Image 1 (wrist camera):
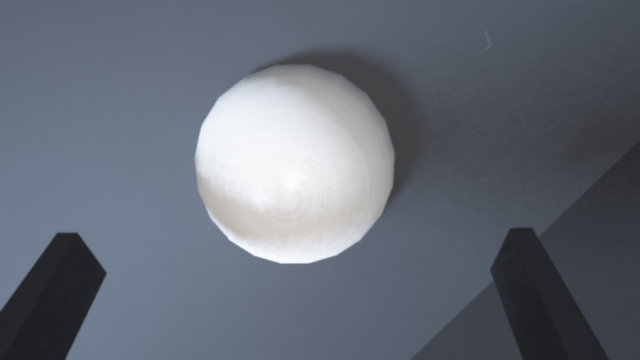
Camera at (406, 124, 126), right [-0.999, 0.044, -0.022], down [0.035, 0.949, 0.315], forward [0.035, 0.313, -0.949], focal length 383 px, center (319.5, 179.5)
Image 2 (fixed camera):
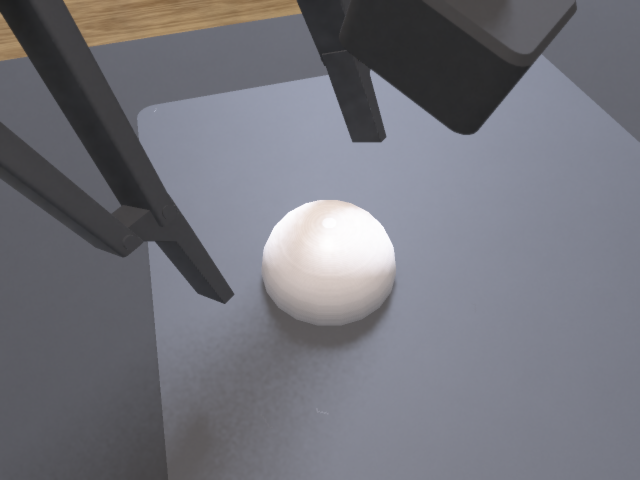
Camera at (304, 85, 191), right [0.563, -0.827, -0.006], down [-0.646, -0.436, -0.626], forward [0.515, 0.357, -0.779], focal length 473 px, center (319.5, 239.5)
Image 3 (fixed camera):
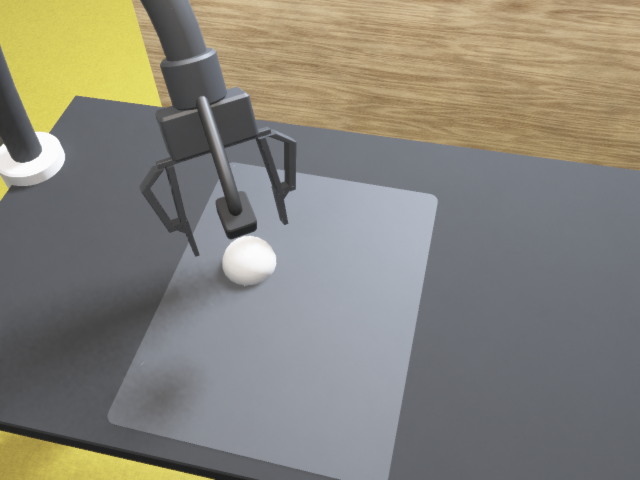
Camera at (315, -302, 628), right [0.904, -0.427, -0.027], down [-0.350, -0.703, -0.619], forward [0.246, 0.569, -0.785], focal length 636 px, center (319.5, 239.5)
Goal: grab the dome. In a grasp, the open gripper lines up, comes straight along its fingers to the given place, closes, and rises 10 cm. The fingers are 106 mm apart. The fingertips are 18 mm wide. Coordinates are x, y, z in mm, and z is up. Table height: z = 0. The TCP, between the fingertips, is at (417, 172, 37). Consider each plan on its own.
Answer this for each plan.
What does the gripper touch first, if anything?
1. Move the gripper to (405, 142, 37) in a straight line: Nothing
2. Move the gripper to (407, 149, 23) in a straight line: Nothing
